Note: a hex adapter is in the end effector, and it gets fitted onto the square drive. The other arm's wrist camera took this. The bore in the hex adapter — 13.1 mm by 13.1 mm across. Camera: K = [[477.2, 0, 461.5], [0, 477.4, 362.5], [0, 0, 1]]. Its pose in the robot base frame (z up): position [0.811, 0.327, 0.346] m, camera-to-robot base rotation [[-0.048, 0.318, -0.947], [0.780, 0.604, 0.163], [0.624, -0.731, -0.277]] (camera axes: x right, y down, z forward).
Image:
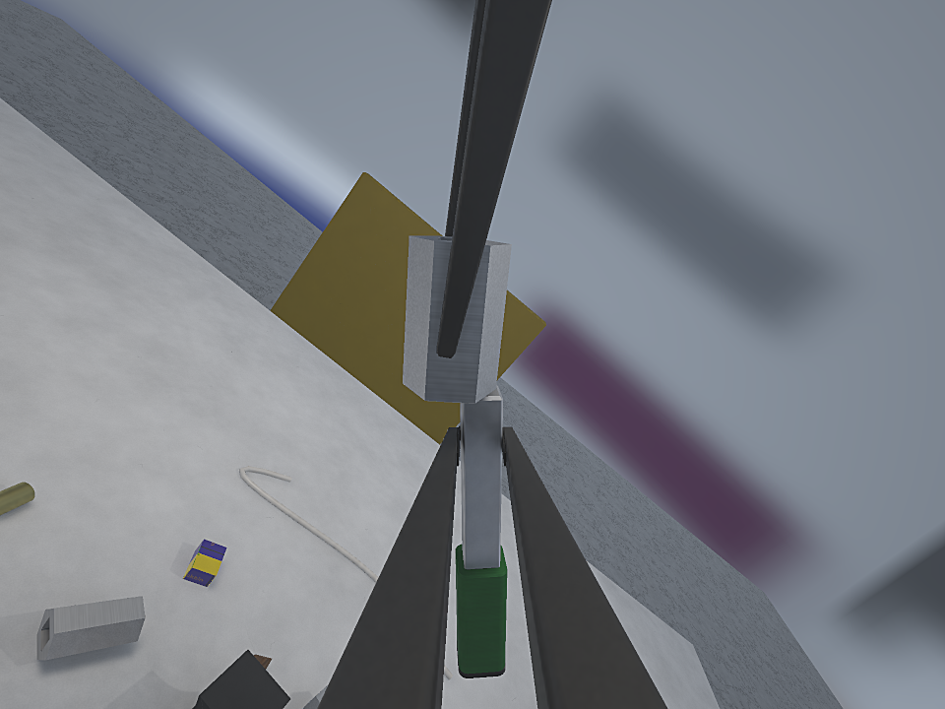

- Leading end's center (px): (449, 387)
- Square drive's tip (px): (480, 389)
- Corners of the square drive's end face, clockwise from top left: (462, 384), (495, 383), (499, 395), (465, 397)
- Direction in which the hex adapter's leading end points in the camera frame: [-0.08, 0.95, 0.30]
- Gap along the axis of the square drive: 1 mm
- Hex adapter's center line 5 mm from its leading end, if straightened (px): (449, 372)
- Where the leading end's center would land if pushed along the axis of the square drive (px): (449, 391)
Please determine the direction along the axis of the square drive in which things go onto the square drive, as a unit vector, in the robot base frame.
[0.00, 0.63, -0.77]
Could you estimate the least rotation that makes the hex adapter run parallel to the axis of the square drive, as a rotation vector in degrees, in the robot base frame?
[5, 1, 1]
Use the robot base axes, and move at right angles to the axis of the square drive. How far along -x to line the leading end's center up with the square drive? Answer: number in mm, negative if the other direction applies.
1
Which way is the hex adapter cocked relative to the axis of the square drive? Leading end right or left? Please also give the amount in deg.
Left, 5°
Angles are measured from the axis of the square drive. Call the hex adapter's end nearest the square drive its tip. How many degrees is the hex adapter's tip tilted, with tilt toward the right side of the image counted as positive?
-5°
